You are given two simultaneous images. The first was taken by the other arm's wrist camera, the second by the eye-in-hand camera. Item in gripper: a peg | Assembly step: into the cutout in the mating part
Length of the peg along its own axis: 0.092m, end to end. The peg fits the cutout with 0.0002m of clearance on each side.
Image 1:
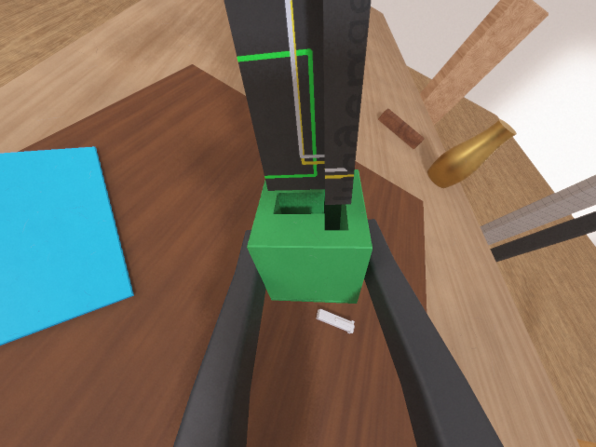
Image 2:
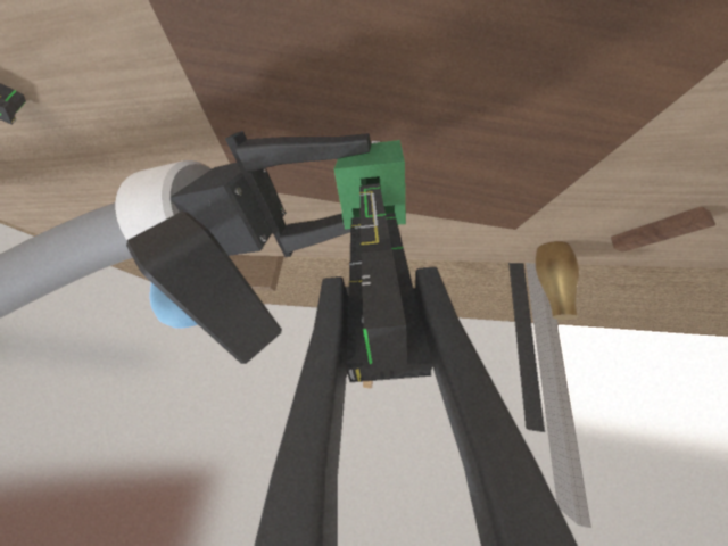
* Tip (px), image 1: x=308, y=179
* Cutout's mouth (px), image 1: x=309, y=202
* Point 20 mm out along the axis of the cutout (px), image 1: x=306, y=153
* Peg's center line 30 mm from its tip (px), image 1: x=300, y=70
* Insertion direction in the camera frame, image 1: [0.09, 0.67, 0.74]
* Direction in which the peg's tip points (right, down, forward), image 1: [0.09, 0.72, 0.69]
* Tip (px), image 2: x=371, y=206
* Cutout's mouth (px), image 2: x=372, y=198
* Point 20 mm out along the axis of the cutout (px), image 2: x=371, y=215
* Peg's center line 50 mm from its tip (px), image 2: x=377, y=262
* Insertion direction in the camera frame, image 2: [0.05, -0.63, 0.78]
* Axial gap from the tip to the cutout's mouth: 10 mm
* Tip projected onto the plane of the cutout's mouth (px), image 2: x=372, y=198
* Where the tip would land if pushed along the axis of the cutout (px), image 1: x=309, y=202
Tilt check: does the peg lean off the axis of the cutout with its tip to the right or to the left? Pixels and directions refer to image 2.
Left
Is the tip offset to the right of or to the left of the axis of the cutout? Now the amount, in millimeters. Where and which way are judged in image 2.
0 mm
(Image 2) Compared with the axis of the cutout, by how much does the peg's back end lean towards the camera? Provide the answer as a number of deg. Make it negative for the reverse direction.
1
